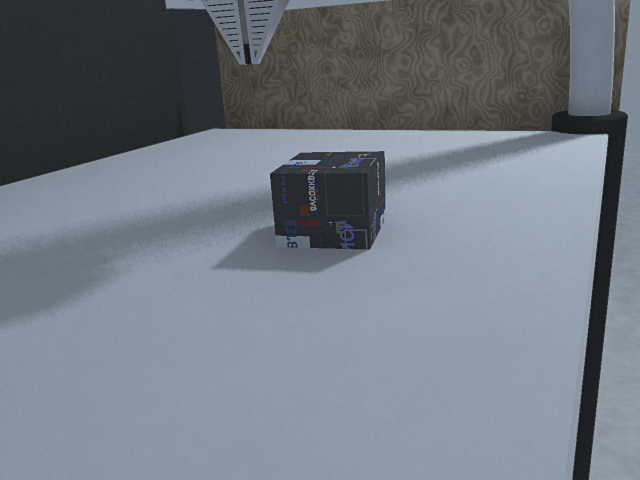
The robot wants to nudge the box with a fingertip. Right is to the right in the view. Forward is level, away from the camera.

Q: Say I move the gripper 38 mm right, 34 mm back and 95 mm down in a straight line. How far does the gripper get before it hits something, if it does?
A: About 78 mm
